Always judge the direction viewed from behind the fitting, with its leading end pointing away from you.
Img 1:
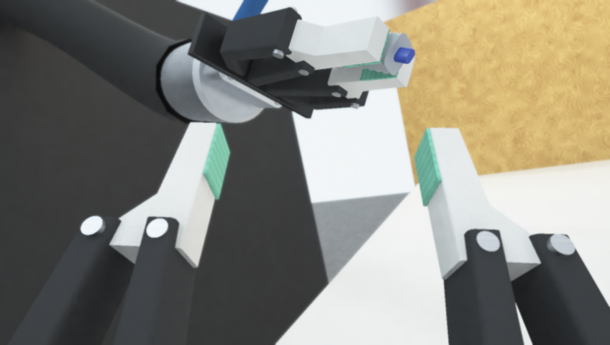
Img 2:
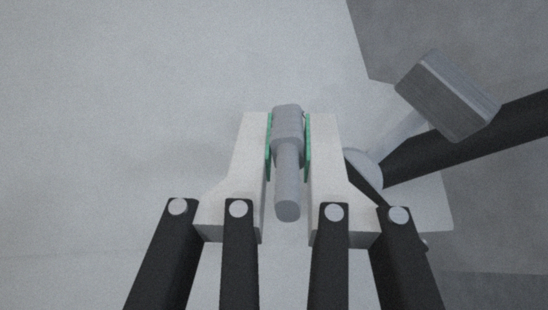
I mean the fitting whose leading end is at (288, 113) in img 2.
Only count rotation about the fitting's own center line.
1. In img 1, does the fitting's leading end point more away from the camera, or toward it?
toward
